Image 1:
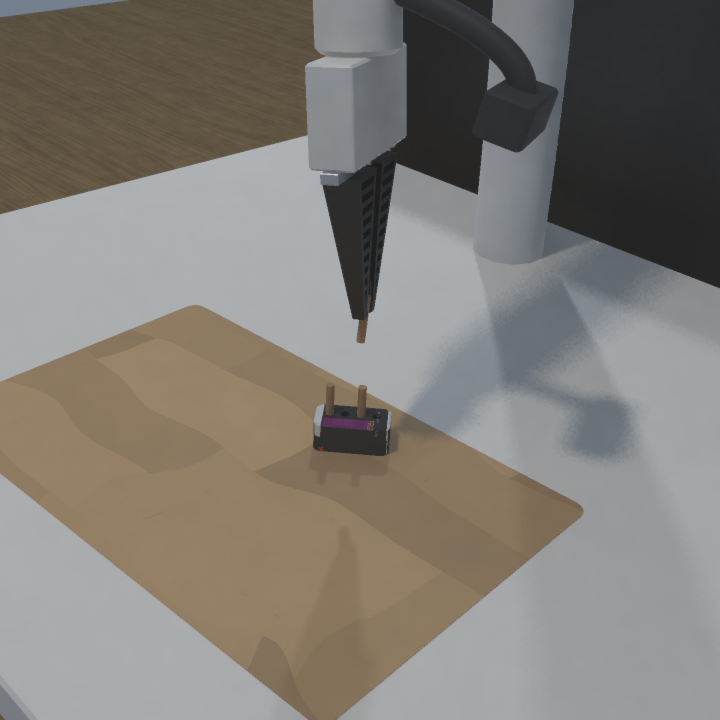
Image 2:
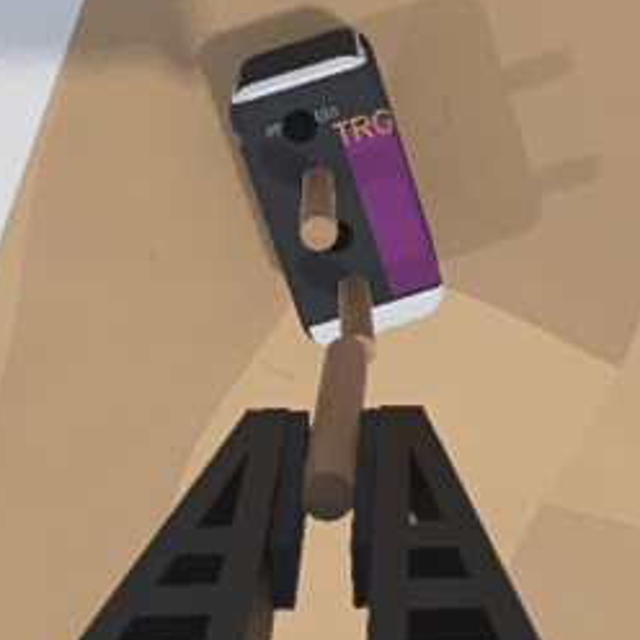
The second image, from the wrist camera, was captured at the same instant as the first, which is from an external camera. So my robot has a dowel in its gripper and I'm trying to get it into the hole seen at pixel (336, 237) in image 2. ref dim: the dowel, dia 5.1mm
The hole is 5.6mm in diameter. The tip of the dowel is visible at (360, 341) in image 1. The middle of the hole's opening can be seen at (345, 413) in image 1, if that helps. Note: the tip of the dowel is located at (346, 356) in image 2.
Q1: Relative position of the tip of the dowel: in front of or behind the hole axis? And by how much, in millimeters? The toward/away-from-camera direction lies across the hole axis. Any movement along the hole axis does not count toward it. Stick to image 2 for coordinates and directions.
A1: In front, 7.7 mm

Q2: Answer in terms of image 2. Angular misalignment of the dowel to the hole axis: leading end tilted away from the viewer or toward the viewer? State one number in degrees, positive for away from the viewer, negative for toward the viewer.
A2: 3

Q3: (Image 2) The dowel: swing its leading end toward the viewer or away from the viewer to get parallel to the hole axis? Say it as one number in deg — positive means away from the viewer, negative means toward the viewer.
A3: -3

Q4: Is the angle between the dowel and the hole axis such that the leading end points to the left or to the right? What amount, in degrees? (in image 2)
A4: Right, 5°
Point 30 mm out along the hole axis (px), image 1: (347, 371)
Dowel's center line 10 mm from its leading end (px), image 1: (362, 326)
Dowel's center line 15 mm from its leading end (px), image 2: (337, 420)
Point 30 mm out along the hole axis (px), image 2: (340, 324)
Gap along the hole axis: 53.0 mm
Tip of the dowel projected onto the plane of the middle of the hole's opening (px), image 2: (337, 192)
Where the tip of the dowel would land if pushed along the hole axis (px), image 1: (356, 417)

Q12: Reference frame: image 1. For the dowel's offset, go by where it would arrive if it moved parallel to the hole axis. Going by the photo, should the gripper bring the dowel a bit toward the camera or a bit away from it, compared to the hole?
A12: A bit away from the camera, 2.9 mm.

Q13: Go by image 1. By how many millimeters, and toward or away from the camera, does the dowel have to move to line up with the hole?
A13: 2.9 mm away from the camera.
